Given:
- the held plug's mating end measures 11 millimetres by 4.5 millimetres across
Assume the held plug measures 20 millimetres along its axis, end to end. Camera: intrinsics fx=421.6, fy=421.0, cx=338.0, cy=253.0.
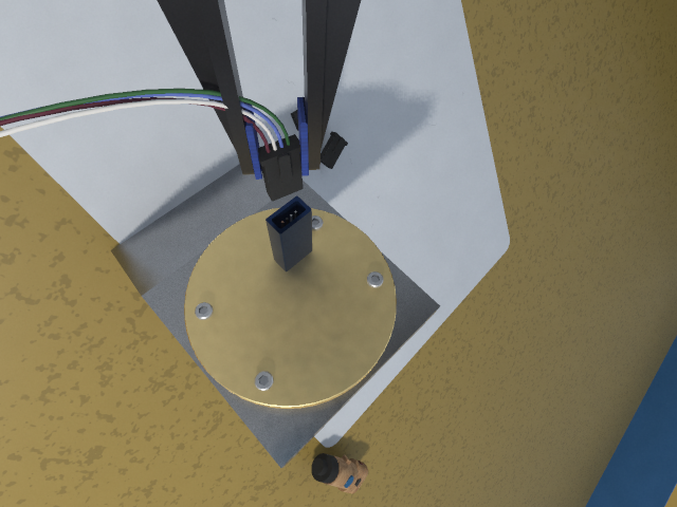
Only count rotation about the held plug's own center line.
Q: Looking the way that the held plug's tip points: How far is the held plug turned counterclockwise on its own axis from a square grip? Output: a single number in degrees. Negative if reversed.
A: 20.5
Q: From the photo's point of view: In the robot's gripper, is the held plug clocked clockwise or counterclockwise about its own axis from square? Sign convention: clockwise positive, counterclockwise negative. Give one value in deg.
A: -20.5
